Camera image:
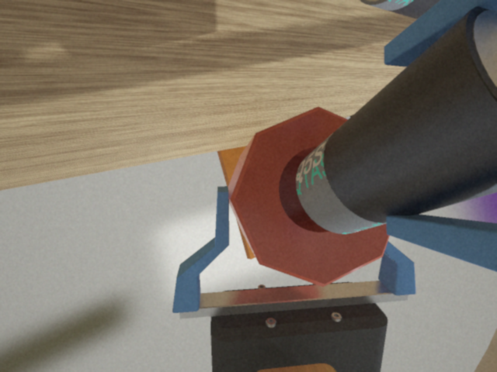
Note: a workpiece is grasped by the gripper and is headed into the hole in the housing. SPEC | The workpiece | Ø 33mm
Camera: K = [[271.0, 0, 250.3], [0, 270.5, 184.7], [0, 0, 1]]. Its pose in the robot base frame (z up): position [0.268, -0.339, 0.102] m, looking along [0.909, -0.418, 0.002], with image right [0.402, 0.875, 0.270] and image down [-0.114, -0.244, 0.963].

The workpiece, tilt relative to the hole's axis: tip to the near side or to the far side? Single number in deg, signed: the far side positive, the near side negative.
-11

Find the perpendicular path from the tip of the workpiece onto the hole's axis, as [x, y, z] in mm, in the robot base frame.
[-1.3, -2.1, -0.8]

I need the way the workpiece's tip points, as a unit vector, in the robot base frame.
[0.66, -0.71, 0.25]

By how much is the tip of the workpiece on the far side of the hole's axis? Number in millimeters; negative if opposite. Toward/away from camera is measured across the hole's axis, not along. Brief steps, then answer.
Tip at (335, 189), hole at (321, 189)
Gap along the axis ≈ 8.1 mm
Pushed straight in, it lands at (327, 189)
Its miss has a component of 6.2 px to the far side
Scale that way ≈ 2.4 px/mm
Offset = 6.2 / 2.4 = 2.6 mm
Answer: 2.6

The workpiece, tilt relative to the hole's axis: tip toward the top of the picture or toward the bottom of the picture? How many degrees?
Down, 19 degrees

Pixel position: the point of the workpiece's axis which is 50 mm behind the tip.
(475, 112)

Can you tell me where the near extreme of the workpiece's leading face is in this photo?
(295, 186)

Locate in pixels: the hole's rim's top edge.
(321, 146)

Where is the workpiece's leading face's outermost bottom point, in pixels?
(344, 234)

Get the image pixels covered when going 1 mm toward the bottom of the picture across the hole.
2.5

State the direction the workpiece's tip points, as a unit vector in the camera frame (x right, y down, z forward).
[-0.29, 0.34, 0.89]

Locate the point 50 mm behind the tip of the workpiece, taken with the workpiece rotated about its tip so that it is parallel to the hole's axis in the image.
(449, 192)
